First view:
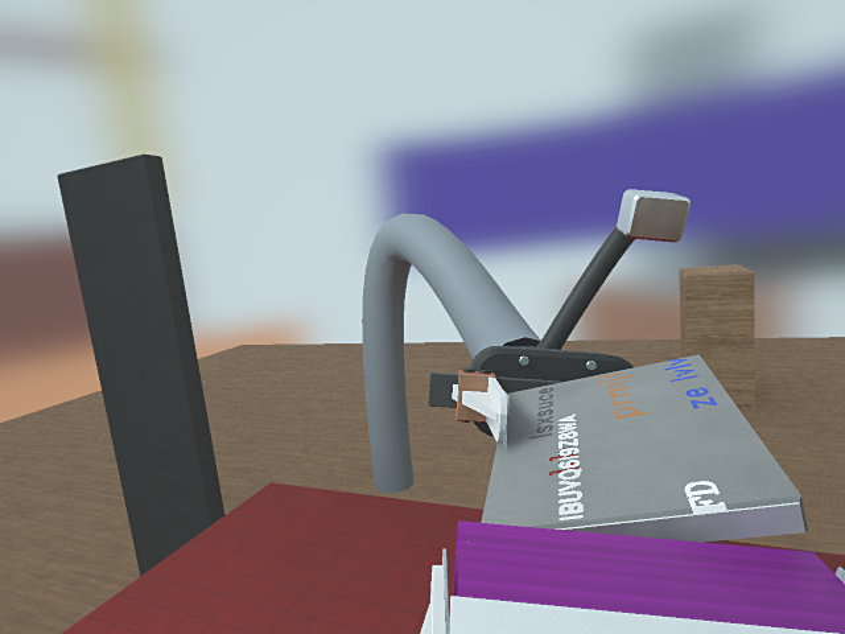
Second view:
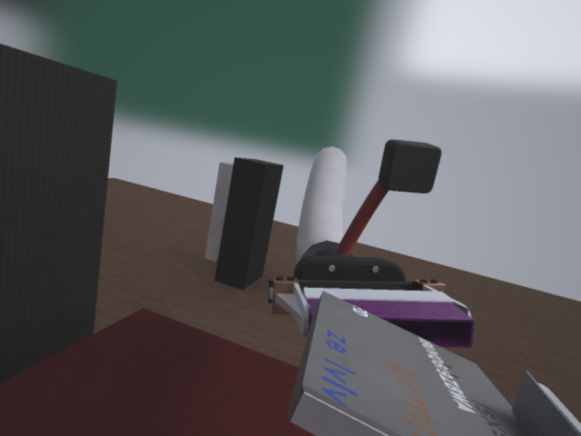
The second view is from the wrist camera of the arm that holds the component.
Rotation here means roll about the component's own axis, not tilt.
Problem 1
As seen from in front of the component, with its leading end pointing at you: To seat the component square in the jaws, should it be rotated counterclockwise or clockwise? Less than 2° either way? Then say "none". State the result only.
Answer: clockwise
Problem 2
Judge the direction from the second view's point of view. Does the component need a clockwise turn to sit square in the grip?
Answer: no
